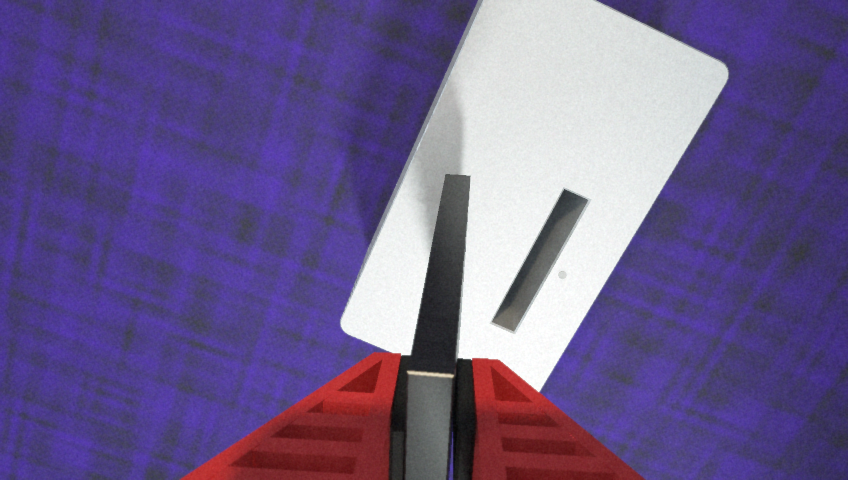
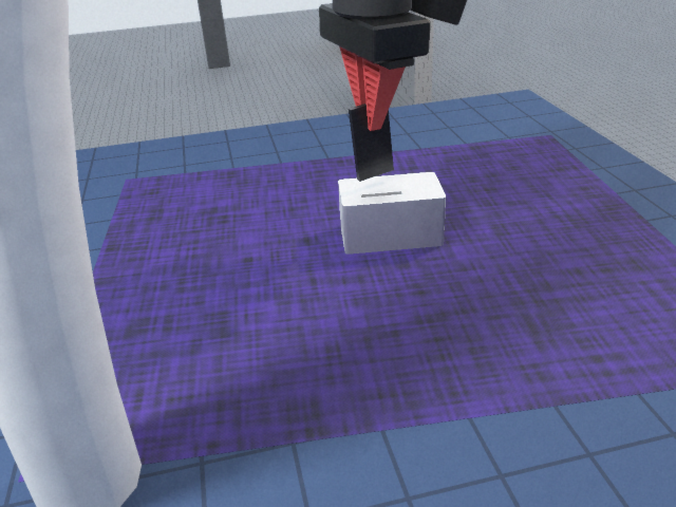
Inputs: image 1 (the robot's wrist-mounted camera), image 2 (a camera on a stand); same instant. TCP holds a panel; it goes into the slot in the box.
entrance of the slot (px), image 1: [538, 264]
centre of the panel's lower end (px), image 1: [453, 253]
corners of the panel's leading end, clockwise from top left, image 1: [445, 173], [470, 175], [460, 324], [438, 323]
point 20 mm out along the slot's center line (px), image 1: [548, 300]
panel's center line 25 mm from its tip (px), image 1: [446, 310]
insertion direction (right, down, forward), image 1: [0.06, -0.35, 0.94]
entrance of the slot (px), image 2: [381, 194]
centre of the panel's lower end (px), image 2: [375, 175]
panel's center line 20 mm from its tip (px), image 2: [373, 155]
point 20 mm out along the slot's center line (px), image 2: [381, 174]
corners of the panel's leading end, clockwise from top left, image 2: [357, 179], [391, 168], [393, 170], [359, 181]
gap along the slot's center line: 10 mm
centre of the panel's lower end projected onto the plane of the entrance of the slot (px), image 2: [375, 184]
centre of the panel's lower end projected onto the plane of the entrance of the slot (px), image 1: [454, 238]
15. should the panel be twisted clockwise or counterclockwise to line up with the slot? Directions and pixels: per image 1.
clockwise
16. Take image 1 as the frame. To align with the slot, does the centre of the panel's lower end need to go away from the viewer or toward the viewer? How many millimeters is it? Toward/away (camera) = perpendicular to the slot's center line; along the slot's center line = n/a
9 mm away
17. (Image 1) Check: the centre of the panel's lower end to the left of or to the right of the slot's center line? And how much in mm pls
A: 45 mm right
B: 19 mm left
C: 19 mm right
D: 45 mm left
B
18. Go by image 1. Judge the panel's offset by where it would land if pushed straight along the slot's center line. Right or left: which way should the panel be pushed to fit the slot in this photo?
It should be pushed to the right.
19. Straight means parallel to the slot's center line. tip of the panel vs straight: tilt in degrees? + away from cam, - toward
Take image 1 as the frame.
-4°
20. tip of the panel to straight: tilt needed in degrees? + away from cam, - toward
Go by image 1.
+4°
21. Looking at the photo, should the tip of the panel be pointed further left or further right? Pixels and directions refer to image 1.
It should be pointed further left.
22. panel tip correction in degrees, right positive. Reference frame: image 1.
-3
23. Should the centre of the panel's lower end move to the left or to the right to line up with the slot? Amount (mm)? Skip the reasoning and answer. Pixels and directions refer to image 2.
5 mm right
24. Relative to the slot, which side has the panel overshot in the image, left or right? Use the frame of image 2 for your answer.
Left
